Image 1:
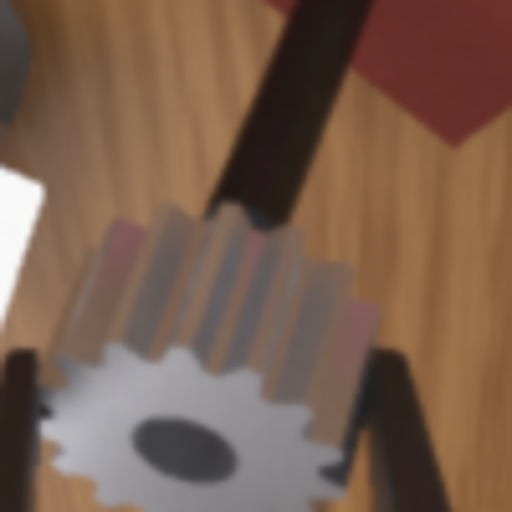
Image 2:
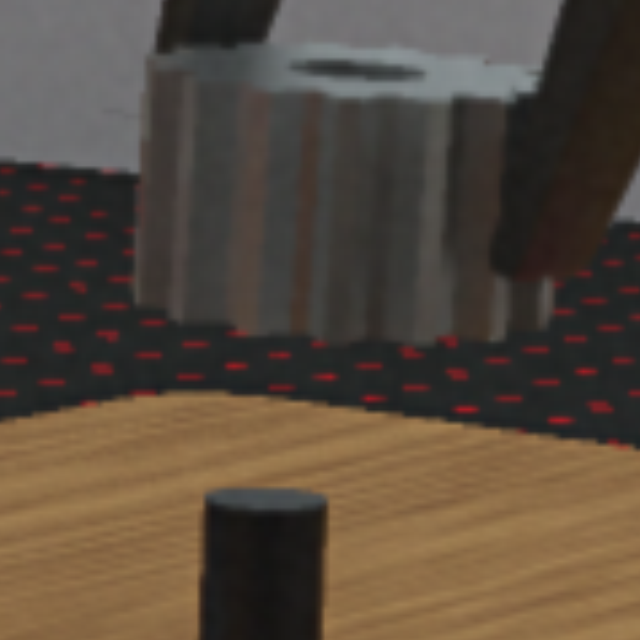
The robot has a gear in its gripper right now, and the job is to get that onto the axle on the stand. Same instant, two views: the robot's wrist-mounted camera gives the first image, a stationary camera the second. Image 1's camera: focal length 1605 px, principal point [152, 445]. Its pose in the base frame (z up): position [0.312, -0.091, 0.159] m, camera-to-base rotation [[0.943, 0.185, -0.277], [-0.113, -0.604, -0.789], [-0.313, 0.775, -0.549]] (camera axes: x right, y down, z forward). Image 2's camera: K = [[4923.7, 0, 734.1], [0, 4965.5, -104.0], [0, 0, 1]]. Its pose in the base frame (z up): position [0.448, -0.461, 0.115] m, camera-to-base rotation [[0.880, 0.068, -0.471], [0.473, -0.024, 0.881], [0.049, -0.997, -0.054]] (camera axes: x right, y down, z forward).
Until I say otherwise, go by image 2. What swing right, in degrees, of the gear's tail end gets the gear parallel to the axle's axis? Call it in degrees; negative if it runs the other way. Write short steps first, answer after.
Leading end at [342, 305]
10 mm back along its center line: [352, 150]
If it were straight, that would be at [349, 149]
The difference has a component of 2.9 px right
At about 15.59 px/mm, that's 2.9 / 15.59 = 0.2 mm
Its tail end leans asin(0.2 / 10) = 1° that way, so its leading end points left
=> -1
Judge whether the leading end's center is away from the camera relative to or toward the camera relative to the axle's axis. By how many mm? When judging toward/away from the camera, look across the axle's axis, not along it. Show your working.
Image 2: leading end at [342, 305], axle at [266, 498]
Image 1: leading end at [230, 312], axle at [240, 234]
Let g be the gap along the axis, d the offset away from image 2's camera, and s the offset to the right in image 2
s ≈ 4.3 mm
In image 2 it looks 12.4 mm out along the axis: 0.98 g + 0.18 d = 12.4
In image 1 it looks 1.8 mm across the axis (right is positive): -0.79 d + 0.61 s = 1.8
Solving: g = 12.5 mm, d = 1.0 mm
=> away, 1.0 mm
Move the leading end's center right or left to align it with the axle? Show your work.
Leading end at [342, 305], axle at [266, 498]
Gap along the axis ≈ 12.4 mm
Pushed straight on, it lands at [333, 497]
Its miss has a component of 67.4 px right
Scale that way ≈ 15.57 px/mm
Offset = 67.4 / 15.57 = 4.3 mm
=> left
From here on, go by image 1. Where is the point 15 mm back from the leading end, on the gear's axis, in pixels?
[184, 449]
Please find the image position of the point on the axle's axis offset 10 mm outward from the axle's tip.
[209, 312]
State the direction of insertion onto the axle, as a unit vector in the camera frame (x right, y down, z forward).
[0.31, -0.78, 0.55]
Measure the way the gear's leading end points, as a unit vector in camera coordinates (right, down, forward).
[0.28, -0.79, 0.54]
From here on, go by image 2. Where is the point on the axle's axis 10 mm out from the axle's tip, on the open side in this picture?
[273, 342]
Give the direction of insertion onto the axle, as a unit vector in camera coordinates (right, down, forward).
[-0.05, 1.00, 0.05]
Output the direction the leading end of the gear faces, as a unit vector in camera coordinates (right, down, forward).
[-0.07, 0.99, 0.09]
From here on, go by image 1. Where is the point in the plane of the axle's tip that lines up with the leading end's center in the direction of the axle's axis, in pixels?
[269, 213]
